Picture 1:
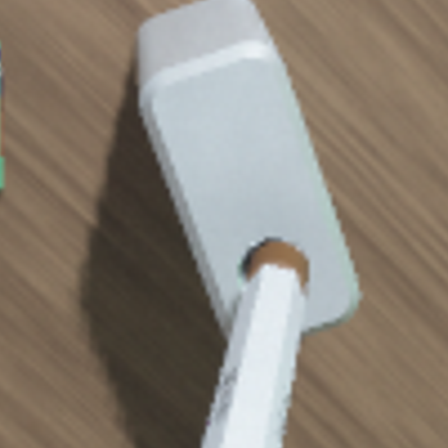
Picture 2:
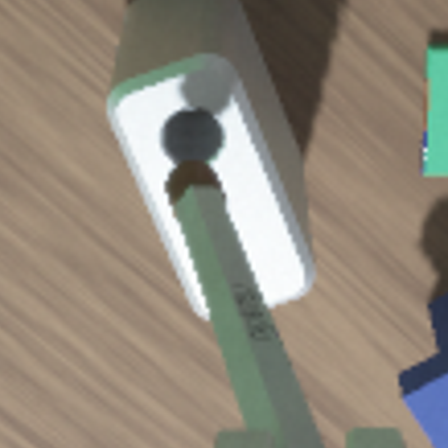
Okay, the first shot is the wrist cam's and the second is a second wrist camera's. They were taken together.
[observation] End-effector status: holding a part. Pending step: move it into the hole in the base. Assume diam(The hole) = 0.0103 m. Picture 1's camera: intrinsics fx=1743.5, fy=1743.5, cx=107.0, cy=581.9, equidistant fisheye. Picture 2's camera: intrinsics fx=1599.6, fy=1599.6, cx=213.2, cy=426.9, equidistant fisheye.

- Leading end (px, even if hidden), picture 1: (280,267)
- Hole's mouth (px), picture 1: (272,271)
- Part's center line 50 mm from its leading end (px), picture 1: (252,397)
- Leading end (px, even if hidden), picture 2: (191,183)
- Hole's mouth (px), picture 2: (192,137)
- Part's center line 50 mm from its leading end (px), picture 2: (242,320)
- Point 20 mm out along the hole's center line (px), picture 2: (190,185)
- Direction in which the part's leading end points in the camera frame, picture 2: [-0.15, -0.51, 0.85]
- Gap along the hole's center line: 10.0 mm
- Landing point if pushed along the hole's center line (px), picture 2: (192,159)
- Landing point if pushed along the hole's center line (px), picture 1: (274,247)
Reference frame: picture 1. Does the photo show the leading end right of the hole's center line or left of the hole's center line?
Right
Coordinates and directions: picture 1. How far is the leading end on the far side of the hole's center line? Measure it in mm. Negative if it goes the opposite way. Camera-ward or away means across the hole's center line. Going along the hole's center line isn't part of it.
-3.8
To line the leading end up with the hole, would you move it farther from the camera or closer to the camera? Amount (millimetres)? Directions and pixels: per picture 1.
Farther, 3.8 mm
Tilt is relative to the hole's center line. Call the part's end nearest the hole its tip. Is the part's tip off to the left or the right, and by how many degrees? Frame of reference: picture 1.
The right, 9°
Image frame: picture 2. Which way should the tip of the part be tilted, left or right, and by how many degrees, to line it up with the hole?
Right, 9 degrees
